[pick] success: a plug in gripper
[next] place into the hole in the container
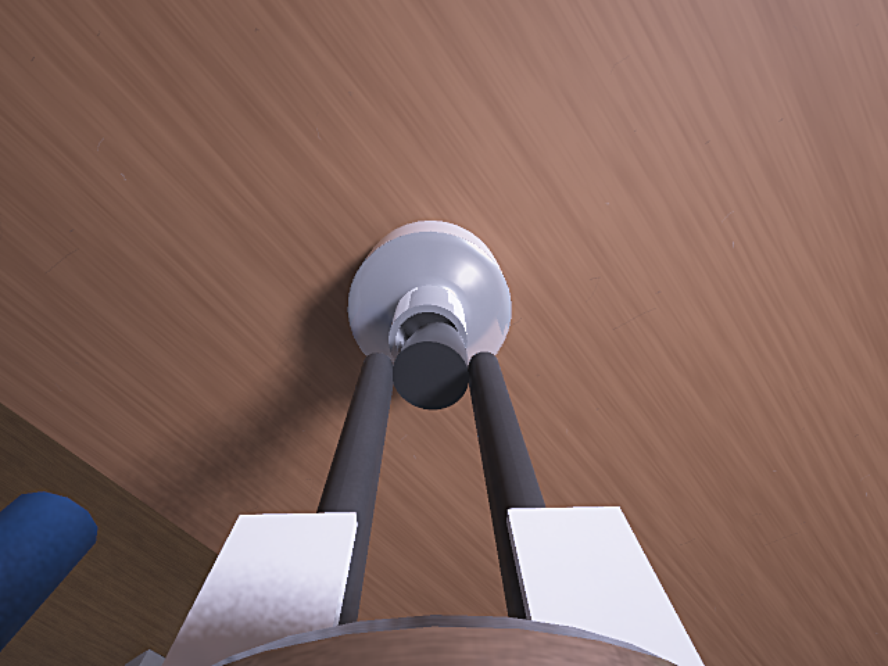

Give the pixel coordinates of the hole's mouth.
x=427, y=341
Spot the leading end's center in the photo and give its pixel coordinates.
x=437, y=346
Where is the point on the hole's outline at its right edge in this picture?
x=459, y=343
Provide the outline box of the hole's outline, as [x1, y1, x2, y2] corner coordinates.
[396, 312, 459, 370]
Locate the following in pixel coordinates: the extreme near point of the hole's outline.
x=429, y=312
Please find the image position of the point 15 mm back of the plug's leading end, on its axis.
x=432, y=365
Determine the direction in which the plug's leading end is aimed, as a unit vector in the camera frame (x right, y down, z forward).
[0.09, -0.39, 0.92]
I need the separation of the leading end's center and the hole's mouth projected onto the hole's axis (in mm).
4
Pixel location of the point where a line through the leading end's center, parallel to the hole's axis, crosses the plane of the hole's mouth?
x=437, y=341
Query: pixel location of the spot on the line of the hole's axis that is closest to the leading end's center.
x=427, y=346
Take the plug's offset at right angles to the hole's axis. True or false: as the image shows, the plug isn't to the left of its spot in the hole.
True
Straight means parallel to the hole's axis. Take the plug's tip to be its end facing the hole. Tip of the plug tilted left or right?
Right
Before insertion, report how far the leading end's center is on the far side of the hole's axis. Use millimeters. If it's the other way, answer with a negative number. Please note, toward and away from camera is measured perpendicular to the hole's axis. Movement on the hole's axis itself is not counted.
0
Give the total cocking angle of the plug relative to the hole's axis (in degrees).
5.5
